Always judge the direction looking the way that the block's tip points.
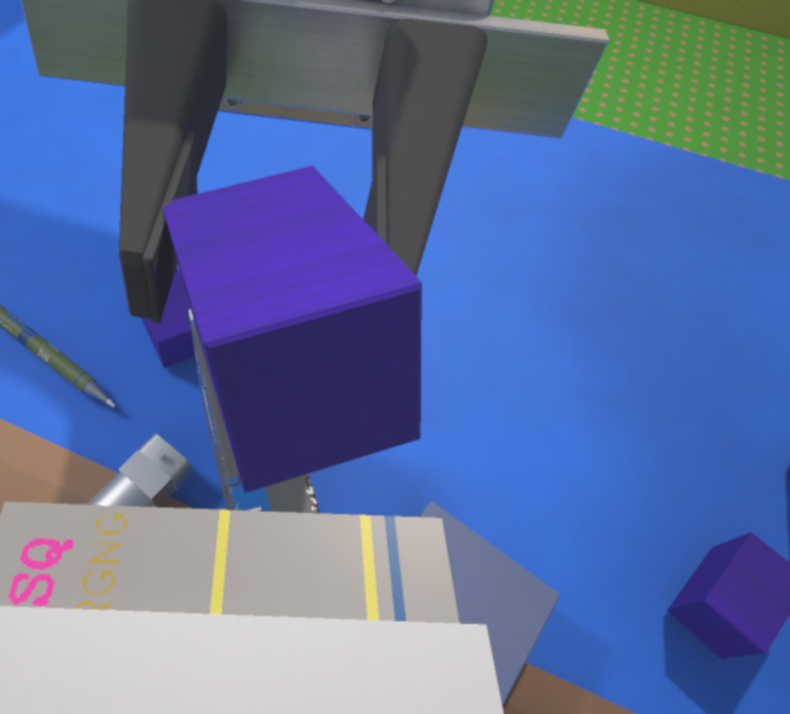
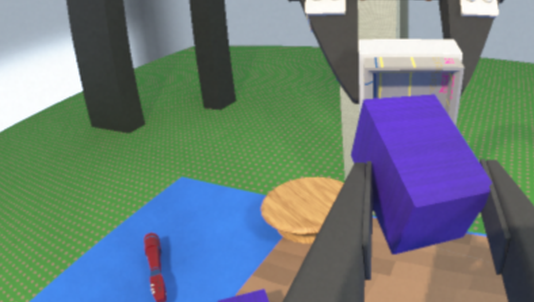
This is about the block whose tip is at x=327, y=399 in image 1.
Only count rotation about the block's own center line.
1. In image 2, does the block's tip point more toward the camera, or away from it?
away

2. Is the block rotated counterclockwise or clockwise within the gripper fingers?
clockwise

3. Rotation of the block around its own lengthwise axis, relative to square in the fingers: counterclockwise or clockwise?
clockwise
